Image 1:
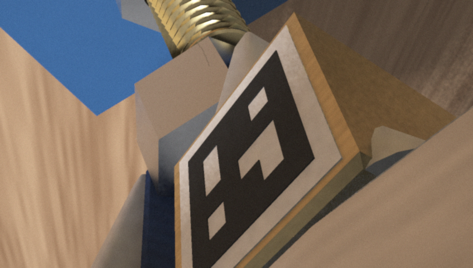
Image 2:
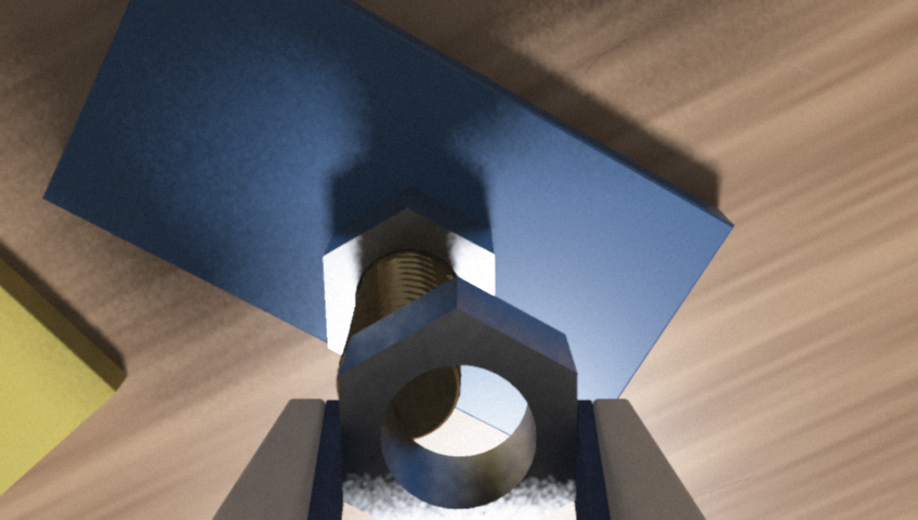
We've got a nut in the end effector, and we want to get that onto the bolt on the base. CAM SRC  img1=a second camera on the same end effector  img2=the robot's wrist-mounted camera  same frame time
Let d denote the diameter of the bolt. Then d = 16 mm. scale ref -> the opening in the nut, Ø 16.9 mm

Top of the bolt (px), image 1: (222, 65)
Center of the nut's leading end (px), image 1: (201, 99)
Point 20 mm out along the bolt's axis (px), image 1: (262, 142)
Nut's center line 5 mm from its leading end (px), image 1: (211, 117)
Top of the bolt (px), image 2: (397, 387)
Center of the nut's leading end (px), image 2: (459, 392)
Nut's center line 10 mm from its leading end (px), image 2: (458, 425)
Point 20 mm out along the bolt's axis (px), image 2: (386, 470)
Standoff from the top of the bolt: 1.2 mm
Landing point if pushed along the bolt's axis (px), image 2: (459, 388)
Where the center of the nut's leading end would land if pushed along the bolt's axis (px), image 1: (199, 95)
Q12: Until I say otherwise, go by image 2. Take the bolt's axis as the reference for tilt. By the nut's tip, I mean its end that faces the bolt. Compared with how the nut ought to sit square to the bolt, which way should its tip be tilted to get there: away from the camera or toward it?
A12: Toward it
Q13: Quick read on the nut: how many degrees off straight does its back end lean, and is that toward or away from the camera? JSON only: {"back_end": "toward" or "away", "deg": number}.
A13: {"back_end": "toward", "deg": 4}
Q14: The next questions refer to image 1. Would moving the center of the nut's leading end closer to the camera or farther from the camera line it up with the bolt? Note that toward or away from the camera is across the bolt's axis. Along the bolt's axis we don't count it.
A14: Closer
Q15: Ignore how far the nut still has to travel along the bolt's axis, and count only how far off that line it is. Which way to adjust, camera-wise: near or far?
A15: Near.
